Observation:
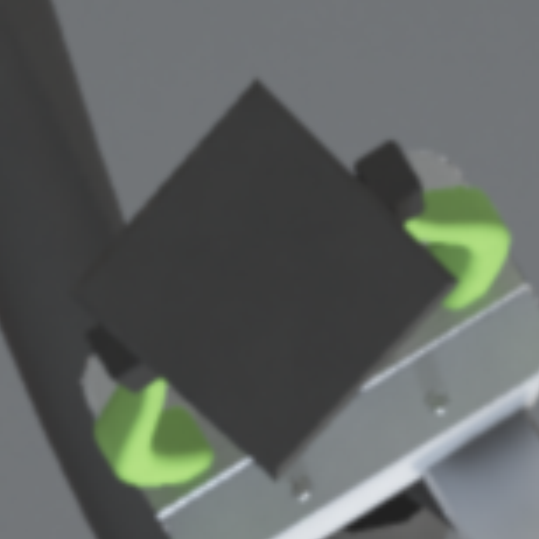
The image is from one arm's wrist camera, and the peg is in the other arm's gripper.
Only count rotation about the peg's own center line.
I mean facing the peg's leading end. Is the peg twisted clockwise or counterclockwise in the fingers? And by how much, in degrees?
Counterclockwise, 15°

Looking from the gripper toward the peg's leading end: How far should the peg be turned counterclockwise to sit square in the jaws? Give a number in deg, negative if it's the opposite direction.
15
